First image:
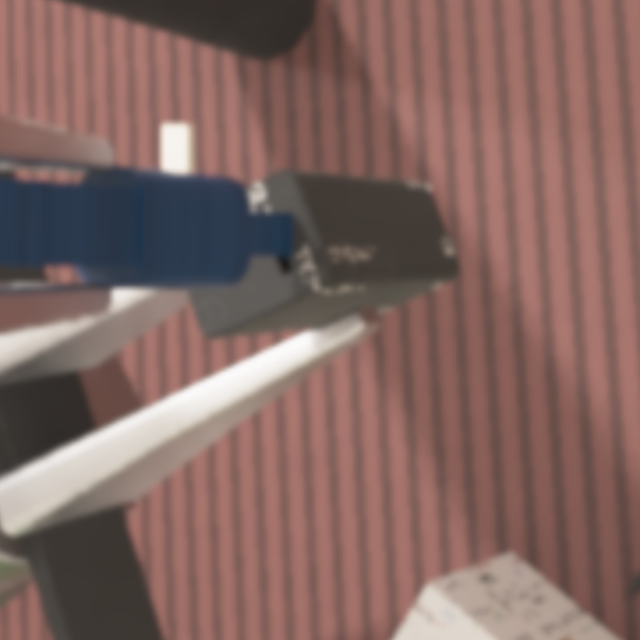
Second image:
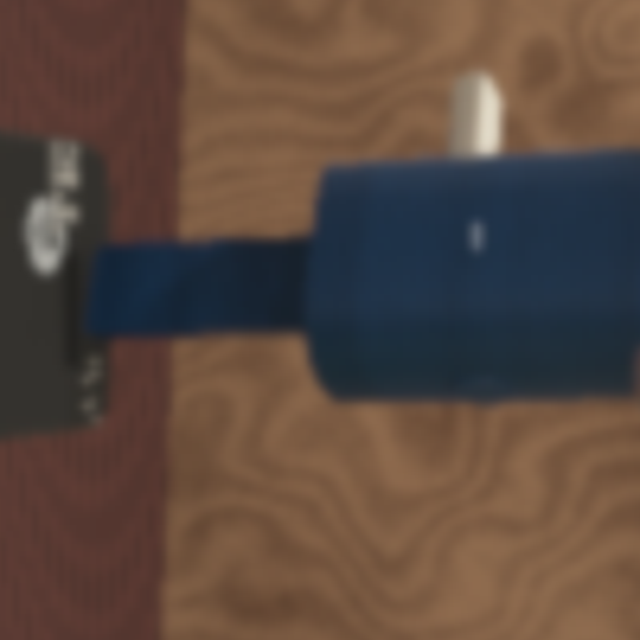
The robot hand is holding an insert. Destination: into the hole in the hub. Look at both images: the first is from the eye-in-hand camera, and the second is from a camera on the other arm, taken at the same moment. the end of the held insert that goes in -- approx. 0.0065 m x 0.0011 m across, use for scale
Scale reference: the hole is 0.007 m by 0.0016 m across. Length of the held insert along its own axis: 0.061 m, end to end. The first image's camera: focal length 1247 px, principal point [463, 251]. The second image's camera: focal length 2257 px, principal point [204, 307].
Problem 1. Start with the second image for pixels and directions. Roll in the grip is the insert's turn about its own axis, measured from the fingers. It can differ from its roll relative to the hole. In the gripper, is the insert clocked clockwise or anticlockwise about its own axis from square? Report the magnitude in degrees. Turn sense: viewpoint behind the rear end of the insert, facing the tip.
0 degrees
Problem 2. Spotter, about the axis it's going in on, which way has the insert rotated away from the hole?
Clockwise
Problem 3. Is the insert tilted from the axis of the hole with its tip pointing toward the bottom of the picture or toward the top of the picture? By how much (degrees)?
down, 2 degrees
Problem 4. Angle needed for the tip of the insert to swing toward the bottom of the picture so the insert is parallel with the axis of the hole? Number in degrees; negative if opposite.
-2
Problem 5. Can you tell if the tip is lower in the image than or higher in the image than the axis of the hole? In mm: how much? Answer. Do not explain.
higher, 1 mm
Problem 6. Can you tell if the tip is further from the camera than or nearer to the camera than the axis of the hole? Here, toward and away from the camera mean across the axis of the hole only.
further
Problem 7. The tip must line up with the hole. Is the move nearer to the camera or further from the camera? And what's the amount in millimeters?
nearer, 3 mm
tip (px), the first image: [290, 235]
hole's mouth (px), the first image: [279, 250]
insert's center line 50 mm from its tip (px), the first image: [32, 224]
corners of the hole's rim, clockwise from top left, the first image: [267, 230], [275, 226], [291, 270], [283, 274]
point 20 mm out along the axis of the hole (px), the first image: [195, 250]
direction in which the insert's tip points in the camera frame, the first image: [0.45, 0.01, 0.89]
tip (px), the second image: [92, 291]
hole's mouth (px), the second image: [72, 310]
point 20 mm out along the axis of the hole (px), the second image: [368, 310]
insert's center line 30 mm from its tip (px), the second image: [538, 276]
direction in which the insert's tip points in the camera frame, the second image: [-0.93, 0.03, 0.37]
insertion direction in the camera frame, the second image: [-0.94, 0.00, 0.35]
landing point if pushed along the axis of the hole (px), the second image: [89, 291]
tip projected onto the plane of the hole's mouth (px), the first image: [291, 235]
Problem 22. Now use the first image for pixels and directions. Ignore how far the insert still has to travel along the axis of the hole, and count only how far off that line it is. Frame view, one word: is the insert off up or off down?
up
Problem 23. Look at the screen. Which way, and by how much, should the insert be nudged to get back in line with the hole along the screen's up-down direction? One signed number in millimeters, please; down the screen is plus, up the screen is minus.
+2 mm
